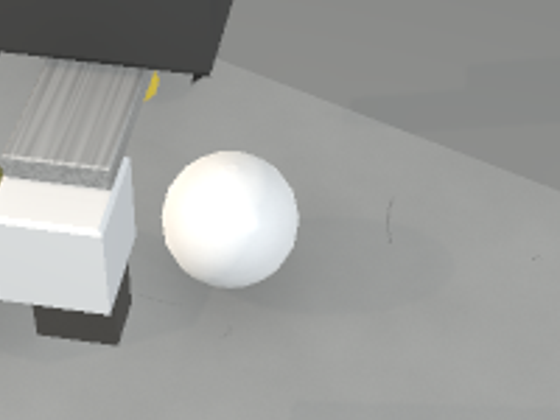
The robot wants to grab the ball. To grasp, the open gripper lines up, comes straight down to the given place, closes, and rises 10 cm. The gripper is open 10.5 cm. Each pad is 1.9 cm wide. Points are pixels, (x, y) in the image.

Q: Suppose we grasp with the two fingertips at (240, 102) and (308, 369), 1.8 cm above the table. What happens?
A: It's held firmly, and lifts cleanly.
